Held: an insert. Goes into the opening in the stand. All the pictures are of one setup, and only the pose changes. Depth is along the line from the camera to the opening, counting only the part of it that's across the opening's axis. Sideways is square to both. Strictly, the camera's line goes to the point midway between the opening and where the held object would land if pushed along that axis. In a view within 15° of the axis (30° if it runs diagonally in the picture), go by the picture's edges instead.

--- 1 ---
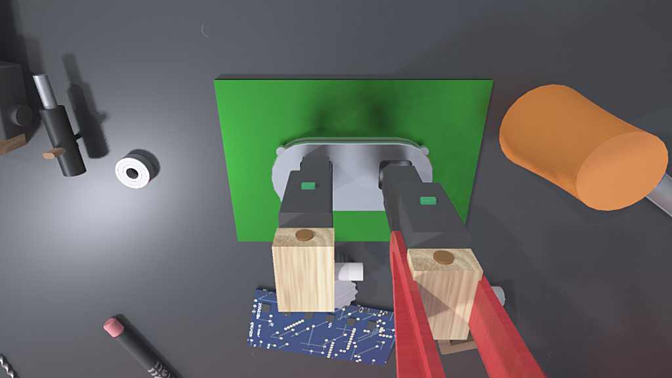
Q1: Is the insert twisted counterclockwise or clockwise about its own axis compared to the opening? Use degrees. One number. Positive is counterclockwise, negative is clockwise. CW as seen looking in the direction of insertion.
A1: 0
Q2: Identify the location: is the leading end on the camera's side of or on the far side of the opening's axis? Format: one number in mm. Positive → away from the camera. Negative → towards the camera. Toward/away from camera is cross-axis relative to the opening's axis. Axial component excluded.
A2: 0.0
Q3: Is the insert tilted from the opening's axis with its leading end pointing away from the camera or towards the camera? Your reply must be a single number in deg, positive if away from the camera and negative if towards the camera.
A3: 0
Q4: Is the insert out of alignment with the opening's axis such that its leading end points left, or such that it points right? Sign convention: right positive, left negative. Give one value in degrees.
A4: 0
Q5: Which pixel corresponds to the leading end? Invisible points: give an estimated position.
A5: [396, 179]
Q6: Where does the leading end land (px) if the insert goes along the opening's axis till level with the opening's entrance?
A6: [395, 175]

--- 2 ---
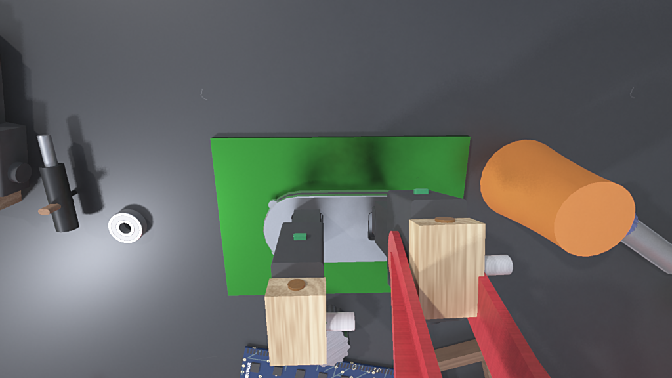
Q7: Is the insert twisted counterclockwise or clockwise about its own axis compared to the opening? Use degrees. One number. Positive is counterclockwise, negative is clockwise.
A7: 0
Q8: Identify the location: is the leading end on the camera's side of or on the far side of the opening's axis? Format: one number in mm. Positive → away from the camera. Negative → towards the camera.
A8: -5.0
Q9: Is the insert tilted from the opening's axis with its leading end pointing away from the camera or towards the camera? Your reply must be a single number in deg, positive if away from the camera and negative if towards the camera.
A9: 11
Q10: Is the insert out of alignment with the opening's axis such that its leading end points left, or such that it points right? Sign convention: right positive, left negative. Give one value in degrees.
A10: -8
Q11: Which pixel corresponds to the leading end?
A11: [385, 219]
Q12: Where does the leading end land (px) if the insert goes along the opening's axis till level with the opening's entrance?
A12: [384, 216]

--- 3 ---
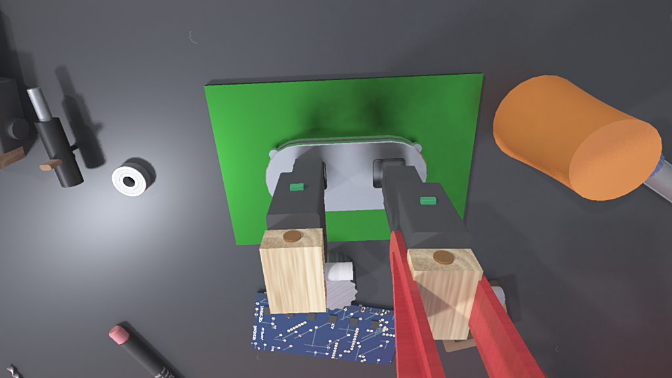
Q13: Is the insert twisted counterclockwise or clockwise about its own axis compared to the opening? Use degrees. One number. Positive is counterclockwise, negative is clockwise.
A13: -2
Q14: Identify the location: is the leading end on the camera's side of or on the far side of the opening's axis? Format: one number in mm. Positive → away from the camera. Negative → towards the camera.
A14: 2.1
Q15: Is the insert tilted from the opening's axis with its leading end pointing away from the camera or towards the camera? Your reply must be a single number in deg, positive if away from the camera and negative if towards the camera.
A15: 0
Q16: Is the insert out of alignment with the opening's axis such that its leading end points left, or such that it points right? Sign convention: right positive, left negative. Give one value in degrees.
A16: 0
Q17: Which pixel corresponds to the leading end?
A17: [396, 179]
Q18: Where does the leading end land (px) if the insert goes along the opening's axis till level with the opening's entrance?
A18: [395, 175]
